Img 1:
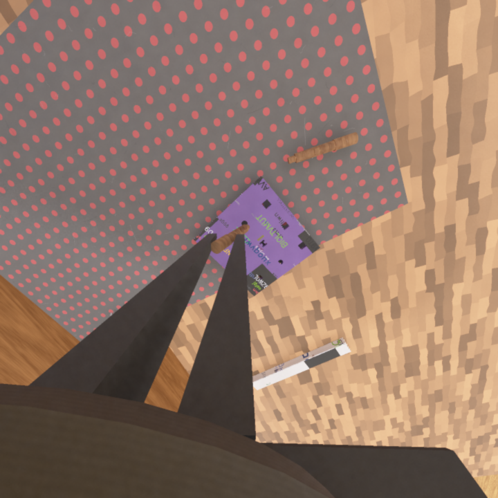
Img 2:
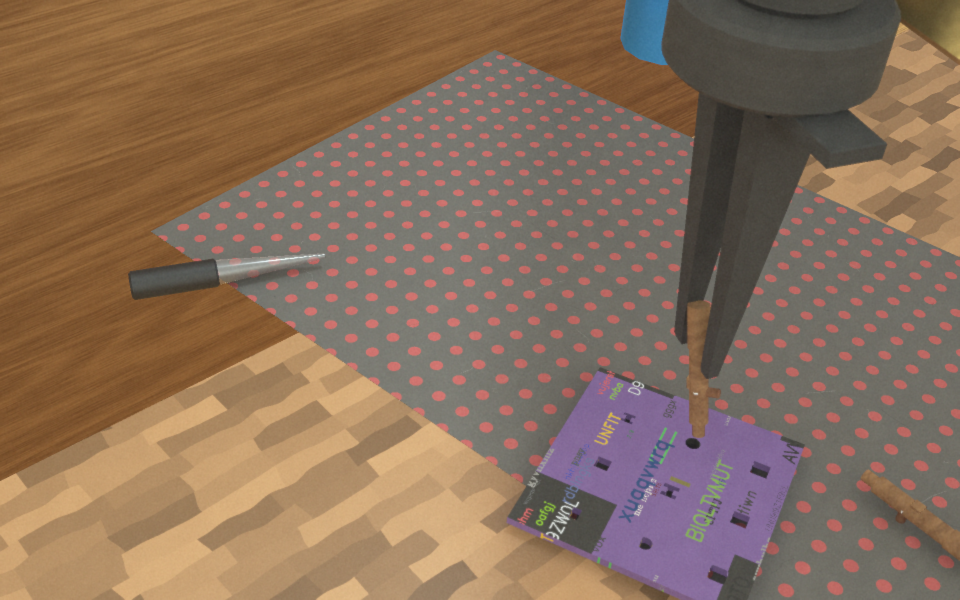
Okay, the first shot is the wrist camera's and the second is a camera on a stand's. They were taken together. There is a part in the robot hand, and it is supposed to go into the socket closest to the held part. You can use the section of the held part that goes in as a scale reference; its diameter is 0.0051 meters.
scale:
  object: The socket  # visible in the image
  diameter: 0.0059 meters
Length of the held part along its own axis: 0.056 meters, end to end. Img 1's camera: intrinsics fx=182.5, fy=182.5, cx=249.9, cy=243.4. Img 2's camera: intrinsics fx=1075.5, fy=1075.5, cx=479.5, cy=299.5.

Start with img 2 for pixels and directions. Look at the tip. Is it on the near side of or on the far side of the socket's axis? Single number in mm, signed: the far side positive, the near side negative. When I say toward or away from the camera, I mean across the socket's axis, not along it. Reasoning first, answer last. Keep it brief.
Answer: Img 2: tip at [698, 435], socket at [692, 443]
Img 1: tip at [247, 226], socket at [244, 223]
Let g be the gap along the axis, d the offset away from img 2's camera, and s the offset to the right in img 2
s ≈ 1.3 mm
In img 2 it looks 3.8 mm out along the axis: 0.69 g + 0.72 d = 3.8
In img 1 it looks 3.0 mm across the axis (right is positive): -0.85 d + 0.52 s = 3.0
Solving: g = 8.4 mm, d = -2.7 mm
Final answer: -2.7

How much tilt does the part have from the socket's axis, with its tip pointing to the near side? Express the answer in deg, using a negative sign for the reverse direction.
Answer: 16

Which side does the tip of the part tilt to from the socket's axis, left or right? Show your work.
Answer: Tip at [698, 435]
50 mm back along its center line: [698, 318]
If it were straight, that would be at [723, 342]
The difference has a component of 30.6 px left
At about 2.75 px/mm, that's 30.6 / 2.75 = 11.1 mm
Its rear end leans asin(11.1 / 50) = 13° that way, so its tip points right
Final answer: right

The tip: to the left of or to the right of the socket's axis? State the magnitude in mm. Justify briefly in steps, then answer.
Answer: Tip at [698, 435], socket at [692, 443]
Gap along the axis ≈ 8.4 mm
Pushed straight in, it lands at [694, 449]
Its miss has a component of 3.3 px right
Scale that way ≈ 2.55 px/mm
Offset = 3.3 / 2.55 = 1.3 mm
Final answer: right, 1.3 mm

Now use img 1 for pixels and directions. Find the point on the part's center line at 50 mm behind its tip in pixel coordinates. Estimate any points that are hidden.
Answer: [219, 245]

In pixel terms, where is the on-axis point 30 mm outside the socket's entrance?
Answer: [243, 233]

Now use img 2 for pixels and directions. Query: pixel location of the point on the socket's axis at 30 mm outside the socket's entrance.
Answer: [706, 391]

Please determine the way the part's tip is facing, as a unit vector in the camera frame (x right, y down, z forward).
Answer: [0.07, 0.93, 0.36]

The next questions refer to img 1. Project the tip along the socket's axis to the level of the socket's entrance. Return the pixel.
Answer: [247, 224]
